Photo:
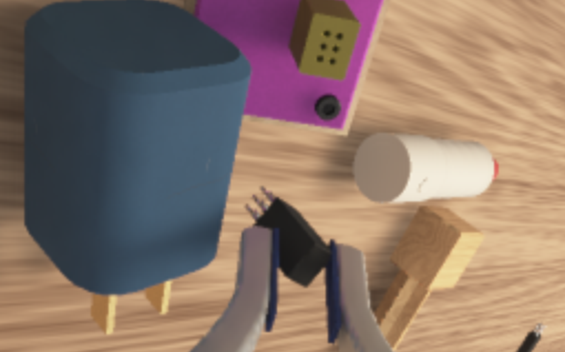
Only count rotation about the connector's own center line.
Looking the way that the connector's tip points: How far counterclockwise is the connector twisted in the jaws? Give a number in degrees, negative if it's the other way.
-29
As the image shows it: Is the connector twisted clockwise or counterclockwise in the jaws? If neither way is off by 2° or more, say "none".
Clockwise
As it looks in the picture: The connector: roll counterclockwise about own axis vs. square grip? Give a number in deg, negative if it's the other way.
-29
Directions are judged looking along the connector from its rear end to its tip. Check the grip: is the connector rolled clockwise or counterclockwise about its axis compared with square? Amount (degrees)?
Clockwise, 29°
